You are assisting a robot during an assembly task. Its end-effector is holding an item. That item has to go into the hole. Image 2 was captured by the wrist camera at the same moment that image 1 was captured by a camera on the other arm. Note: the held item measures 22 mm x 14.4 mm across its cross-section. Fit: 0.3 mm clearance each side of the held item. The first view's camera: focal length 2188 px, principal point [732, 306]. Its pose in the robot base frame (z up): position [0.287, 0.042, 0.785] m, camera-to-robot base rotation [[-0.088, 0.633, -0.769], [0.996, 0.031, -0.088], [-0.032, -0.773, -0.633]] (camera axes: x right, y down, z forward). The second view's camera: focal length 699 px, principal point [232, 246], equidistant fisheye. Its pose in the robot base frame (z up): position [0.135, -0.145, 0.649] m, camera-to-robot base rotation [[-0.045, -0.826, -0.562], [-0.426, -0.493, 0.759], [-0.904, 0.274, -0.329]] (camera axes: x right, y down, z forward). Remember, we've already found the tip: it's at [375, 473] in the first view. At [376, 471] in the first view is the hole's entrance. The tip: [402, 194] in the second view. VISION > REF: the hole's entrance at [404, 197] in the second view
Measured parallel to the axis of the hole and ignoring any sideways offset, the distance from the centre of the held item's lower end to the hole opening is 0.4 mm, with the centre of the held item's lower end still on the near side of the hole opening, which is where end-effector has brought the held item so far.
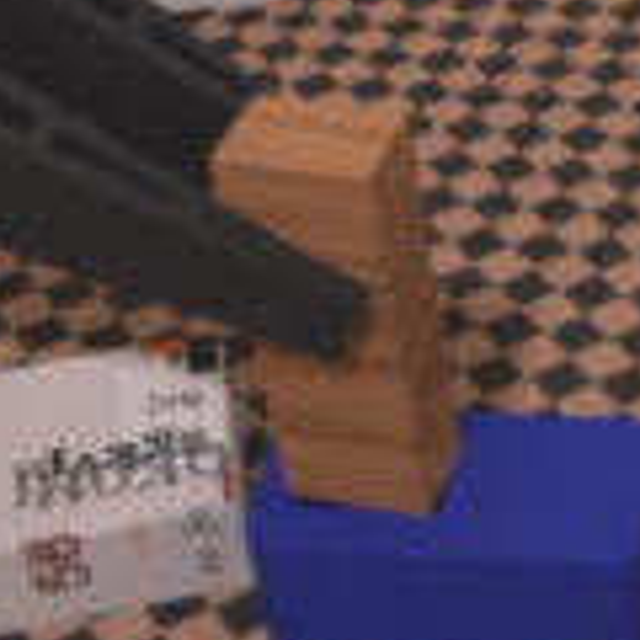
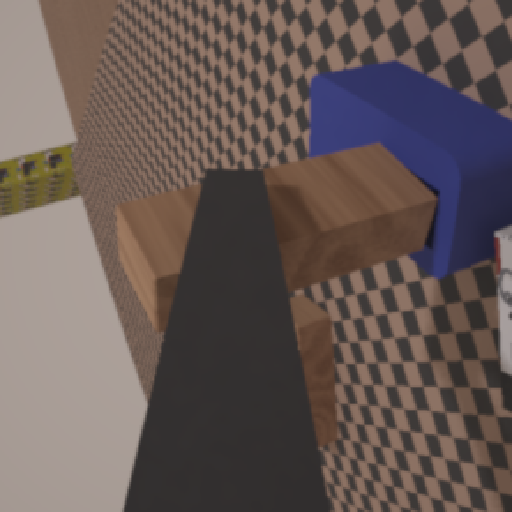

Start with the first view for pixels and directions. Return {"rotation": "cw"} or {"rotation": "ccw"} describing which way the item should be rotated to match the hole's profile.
{"rotation": "ccw"}
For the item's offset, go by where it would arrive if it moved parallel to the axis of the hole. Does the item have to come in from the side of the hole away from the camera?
No
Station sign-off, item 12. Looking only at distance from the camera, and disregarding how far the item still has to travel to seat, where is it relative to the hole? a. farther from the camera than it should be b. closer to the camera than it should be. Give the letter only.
b
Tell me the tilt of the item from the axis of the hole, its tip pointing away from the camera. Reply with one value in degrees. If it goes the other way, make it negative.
1
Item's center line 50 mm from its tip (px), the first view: [324, 210]
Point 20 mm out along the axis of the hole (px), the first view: [357, 370]
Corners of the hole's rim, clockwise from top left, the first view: [313, 434], [460, 440], [441, 510], [289, 504]
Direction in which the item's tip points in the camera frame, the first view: [0.03, 0.76, 0.65]
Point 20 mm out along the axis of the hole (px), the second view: [329, 220]
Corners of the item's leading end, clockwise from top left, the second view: [382, 145], [437, 198], [423, 246], [372, 191]
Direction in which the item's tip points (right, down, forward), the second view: [0.91, -0.25, 0.34]
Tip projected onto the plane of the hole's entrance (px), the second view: [404, 194]
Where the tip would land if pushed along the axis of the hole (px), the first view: [376, 475]
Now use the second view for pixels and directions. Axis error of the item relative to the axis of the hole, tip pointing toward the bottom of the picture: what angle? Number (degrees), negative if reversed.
1
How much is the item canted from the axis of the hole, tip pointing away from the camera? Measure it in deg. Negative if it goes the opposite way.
1
